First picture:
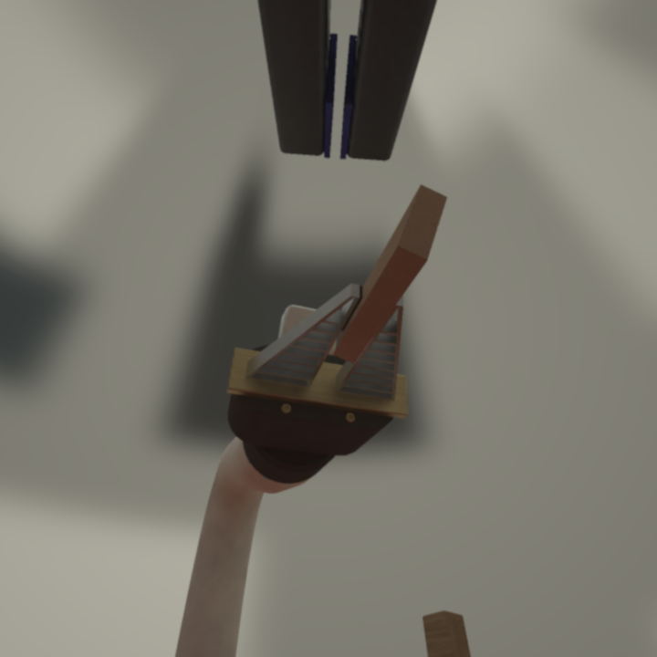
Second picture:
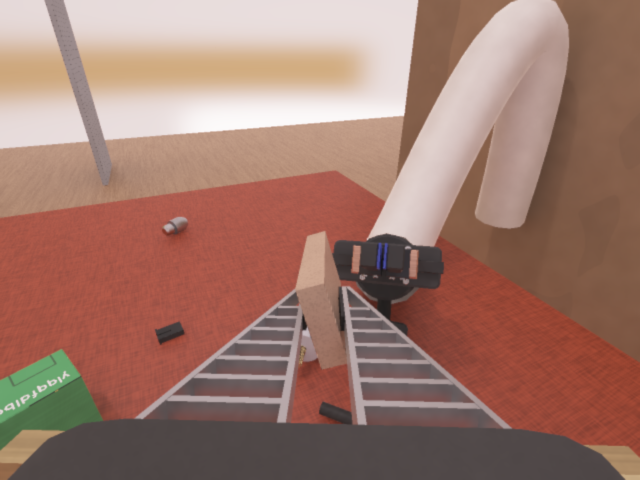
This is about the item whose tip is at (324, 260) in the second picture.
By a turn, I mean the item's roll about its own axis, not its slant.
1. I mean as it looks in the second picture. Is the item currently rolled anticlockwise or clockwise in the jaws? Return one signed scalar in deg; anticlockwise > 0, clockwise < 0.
17.1
